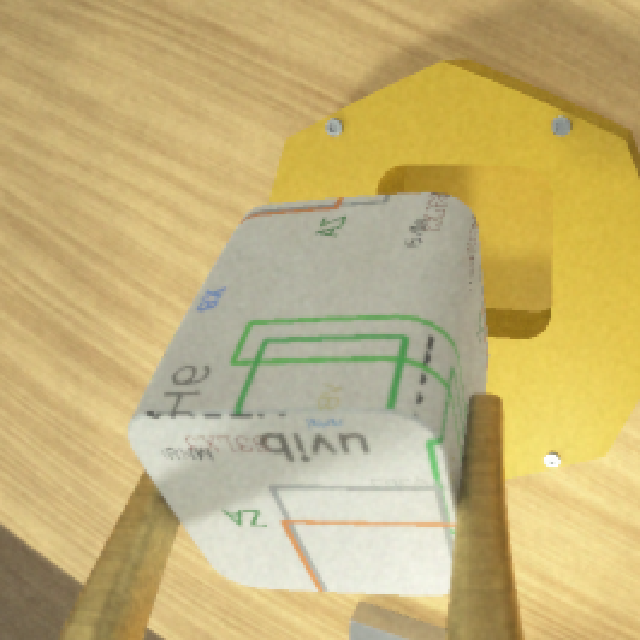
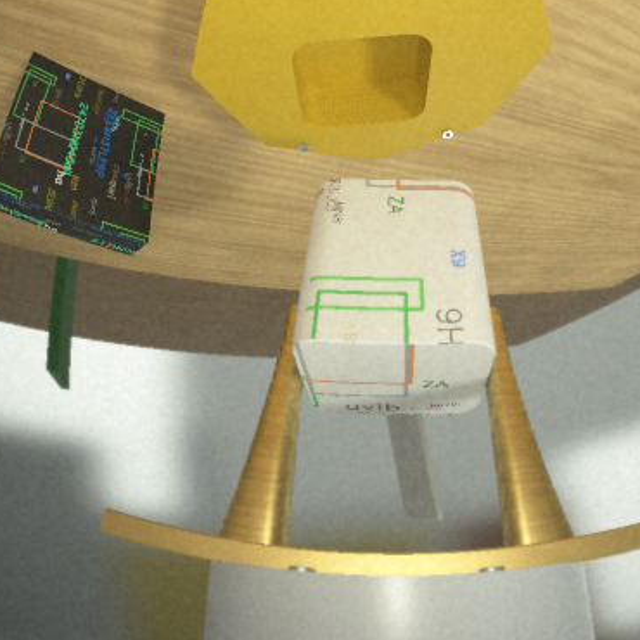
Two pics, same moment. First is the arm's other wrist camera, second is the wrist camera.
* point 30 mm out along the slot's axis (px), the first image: (426, 292)

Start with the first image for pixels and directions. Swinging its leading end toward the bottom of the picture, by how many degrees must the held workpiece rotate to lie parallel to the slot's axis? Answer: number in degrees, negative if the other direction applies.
17

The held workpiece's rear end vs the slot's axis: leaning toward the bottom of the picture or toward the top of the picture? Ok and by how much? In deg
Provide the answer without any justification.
17 degrees down
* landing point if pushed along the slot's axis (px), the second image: (373, 97)
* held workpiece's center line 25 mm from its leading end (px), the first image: (339, 390)
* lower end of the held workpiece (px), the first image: (367, 297)

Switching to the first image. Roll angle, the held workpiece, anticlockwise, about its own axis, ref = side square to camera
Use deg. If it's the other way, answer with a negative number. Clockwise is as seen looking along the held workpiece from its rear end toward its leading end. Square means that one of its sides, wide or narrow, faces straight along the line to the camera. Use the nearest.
24

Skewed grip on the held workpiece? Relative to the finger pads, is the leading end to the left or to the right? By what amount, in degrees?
0 degrees
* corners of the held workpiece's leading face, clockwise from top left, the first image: (230, 207), (475, 189), (491, 380), (289, 383)

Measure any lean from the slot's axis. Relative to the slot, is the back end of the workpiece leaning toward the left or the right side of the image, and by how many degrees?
Toward the right side, 9 degrees

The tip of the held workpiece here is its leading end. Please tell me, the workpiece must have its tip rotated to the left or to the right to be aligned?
To the right.
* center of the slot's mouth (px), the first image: (463, 253)
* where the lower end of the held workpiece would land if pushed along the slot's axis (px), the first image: (449, 226)

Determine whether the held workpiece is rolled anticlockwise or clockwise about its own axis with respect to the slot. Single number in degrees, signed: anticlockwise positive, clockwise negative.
0
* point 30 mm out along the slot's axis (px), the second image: (373, 157)
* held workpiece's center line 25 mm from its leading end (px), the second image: (394, 300)
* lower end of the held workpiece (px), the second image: (394, 232)

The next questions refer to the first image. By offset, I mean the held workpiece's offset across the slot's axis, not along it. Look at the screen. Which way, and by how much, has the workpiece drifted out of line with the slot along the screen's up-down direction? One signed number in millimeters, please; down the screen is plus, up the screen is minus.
-7.3 mm

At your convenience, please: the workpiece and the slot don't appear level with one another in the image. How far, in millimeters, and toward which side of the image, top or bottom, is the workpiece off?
Toward the top, 7.3 mm
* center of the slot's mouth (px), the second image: (363, 85)

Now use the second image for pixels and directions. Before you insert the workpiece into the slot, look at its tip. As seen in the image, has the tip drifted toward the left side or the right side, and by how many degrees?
The right side, 8 degrees

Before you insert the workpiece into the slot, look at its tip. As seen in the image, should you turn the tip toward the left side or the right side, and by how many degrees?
The left side, 8 degrees
